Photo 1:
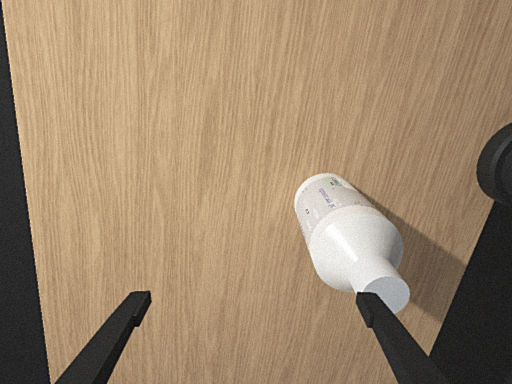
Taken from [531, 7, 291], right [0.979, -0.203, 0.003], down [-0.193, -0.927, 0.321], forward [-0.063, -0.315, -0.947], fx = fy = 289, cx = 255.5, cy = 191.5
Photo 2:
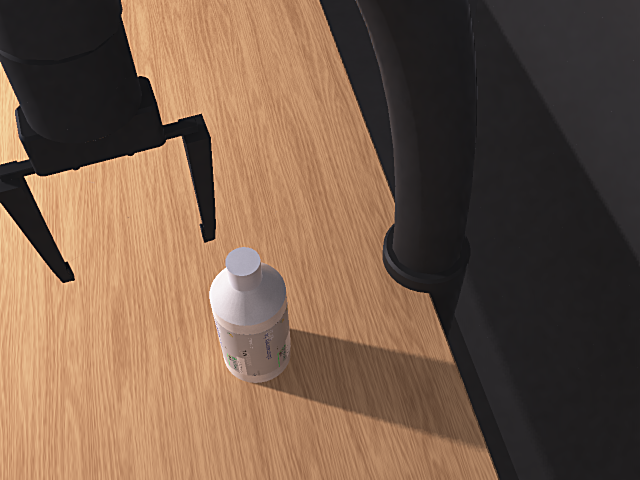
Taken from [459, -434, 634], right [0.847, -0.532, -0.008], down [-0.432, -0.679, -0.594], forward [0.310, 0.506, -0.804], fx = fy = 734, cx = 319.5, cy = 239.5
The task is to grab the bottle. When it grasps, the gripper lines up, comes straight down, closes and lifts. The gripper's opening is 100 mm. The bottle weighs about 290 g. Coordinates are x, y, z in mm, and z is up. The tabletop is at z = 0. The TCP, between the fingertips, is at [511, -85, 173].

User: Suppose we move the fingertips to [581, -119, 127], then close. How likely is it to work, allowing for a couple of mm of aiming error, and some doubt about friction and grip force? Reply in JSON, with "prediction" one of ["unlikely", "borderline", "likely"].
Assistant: {"prediction": "likely"}
